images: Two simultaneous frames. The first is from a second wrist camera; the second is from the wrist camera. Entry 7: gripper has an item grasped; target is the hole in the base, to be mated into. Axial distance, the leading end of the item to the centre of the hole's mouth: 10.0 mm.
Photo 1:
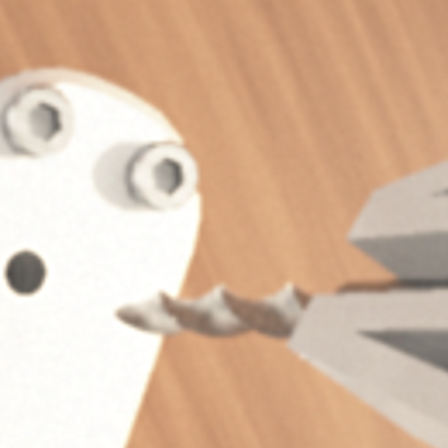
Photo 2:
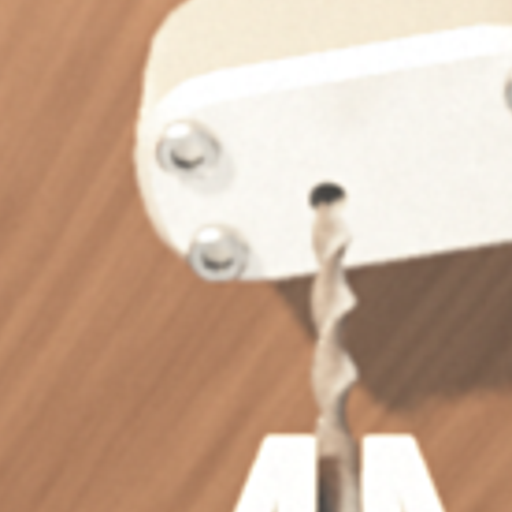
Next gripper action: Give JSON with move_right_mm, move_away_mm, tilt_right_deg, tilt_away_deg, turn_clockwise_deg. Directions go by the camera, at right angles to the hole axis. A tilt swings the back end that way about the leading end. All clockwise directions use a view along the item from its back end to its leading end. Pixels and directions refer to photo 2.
{"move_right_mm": -0.4, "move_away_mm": 5.0, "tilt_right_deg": -1, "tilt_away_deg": -1, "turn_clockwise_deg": 0}
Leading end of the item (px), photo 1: [134, 311]
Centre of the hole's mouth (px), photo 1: [25, 272]
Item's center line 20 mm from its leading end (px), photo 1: [281, 311]
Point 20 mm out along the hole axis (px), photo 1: [150, 264]
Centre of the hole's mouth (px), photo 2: [327, 198]
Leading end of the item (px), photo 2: [332, 218]
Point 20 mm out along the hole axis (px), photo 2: [326, 343]
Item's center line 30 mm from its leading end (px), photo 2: [336, 471]
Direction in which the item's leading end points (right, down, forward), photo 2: [-0.02, -0.67, 0.75]
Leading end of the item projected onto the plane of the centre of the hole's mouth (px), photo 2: [332, 150]
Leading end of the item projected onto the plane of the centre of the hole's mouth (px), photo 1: [73, 312]
